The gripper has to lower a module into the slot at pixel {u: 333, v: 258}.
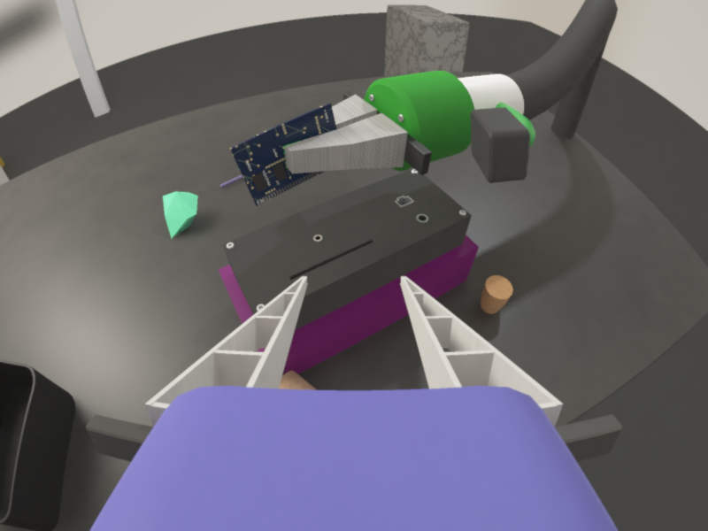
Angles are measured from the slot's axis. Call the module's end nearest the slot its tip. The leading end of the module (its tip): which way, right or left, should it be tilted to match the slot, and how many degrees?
Left, 9°
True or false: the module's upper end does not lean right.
true
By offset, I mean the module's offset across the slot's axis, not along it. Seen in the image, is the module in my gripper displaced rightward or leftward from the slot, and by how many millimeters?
Leftward, 16.4 mm
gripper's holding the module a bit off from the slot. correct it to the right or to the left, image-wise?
to the right
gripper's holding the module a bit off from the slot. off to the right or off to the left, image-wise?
to the left
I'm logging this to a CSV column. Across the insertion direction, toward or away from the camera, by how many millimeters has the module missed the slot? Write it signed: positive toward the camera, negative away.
-27.4
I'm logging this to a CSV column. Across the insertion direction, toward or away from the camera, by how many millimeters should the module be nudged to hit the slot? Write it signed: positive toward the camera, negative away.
27.4
